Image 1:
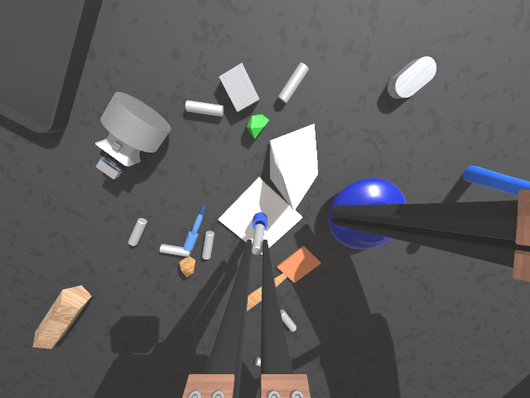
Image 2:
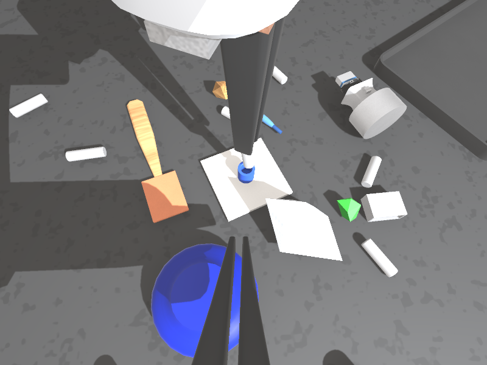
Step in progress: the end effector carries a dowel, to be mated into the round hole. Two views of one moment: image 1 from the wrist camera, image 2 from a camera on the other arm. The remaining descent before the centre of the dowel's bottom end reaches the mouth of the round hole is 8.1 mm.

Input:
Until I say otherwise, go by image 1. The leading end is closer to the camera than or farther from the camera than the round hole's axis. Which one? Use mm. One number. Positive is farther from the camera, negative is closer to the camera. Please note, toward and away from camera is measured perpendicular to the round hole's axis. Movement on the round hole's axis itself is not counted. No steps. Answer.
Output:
-2
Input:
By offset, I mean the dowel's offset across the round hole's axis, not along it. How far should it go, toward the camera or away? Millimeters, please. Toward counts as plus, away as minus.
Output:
-2 mm
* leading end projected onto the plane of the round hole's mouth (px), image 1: (259, 223)
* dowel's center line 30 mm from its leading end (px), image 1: (256, 250)
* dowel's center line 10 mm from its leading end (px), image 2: (247, 156)
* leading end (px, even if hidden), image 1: (259, 227)
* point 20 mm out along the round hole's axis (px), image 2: (247, 156)
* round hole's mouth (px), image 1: (259, 225)
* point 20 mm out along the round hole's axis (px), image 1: (259, 235)
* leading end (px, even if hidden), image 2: (249, 164)
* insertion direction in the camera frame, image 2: [-0.05, 0.41, 0.91]
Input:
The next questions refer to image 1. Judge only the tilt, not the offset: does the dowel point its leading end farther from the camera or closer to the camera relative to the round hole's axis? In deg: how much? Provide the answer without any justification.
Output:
closer, 11°
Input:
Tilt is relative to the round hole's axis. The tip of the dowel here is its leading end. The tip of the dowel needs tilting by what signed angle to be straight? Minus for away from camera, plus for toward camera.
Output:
-11°
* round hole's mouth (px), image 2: (246, 168)
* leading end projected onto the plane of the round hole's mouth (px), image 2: (248, 169)
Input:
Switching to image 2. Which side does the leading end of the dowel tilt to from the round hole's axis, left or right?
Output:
right
